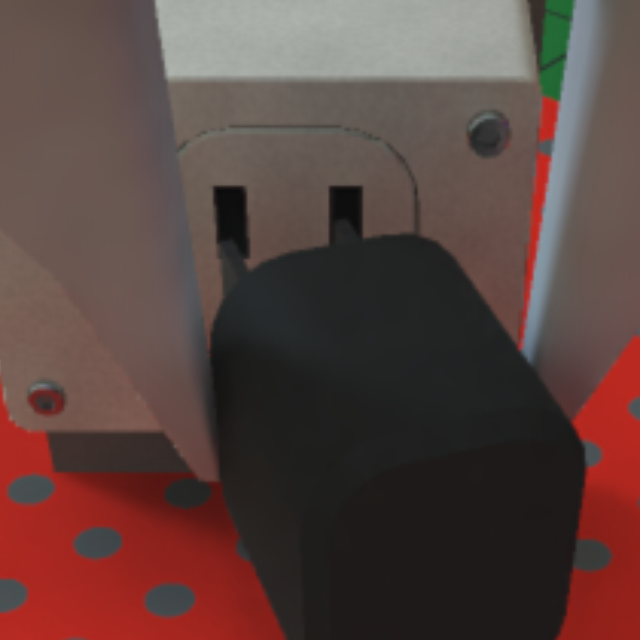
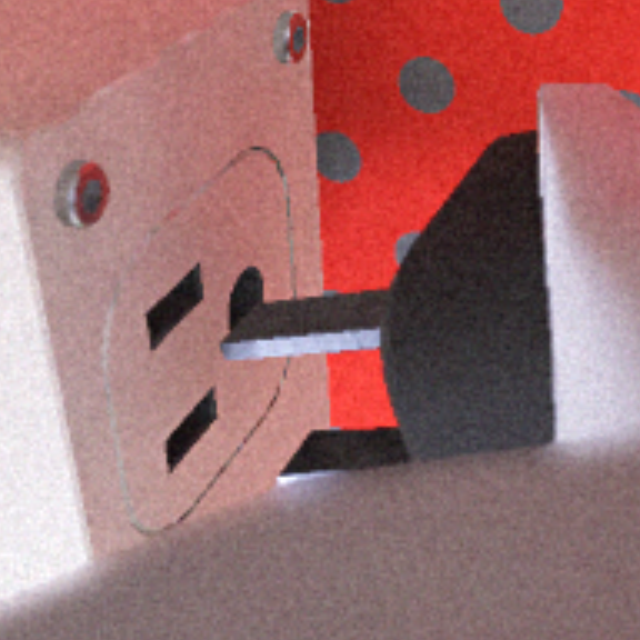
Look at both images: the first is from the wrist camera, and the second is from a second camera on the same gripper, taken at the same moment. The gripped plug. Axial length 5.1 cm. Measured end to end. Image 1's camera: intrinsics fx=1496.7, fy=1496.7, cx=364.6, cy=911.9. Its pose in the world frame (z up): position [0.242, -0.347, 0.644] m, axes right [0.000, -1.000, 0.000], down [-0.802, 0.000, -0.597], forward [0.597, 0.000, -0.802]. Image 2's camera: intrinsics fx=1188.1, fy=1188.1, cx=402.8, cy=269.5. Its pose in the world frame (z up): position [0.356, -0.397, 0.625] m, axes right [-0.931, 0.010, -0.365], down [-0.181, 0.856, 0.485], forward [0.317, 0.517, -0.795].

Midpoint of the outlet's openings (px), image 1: (290, 266)
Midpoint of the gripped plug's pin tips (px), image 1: (285, 300)
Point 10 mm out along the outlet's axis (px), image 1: (287, 316)
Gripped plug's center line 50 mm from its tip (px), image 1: (447, 587)
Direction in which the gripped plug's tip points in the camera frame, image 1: [-0.33, -0.76, 0.57]
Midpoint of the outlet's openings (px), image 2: (214, 337)
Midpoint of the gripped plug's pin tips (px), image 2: (294, 363)
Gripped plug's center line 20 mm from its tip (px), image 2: (511, 345)
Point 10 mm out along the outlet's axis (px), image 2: (318, 360)
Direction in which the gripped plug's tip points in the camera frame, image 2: [-0.88, 0.11, 0.47]
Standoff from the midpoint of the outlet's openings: 8 mm
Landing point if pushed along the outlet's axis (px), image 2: (210, 344)
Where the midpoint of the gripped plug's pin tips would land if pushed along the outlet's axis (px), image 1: (288, 260)

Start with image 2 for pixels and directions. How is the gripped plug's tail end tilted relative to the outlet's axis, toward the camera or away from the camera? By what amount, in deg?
Toward, 12.3°

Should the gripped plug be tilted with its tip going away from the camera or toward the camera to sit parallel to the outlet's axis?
Toward

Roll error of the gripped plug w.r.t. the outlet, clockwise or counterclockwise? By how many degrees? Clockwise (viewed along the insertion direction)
0.0°

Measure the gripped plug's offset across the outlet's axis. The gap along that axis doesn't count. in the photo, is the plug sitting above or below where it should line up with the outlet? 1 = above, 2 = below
2

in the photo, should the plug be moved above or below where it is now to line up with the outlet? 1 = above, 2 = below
1

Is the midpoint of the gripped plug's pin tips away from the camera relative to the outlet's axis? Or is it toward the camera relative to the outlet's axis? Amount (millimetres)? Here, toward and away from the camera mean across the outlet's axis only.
0 mm

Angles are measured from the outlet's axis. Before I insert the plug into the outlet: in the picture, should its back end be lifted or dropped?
Dropped

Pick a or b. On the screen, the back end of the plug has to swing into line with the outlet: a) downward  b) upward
a

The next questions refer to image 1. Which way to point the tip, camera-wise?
Toward the camera.

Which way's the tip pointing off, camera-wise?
Away from the camera.
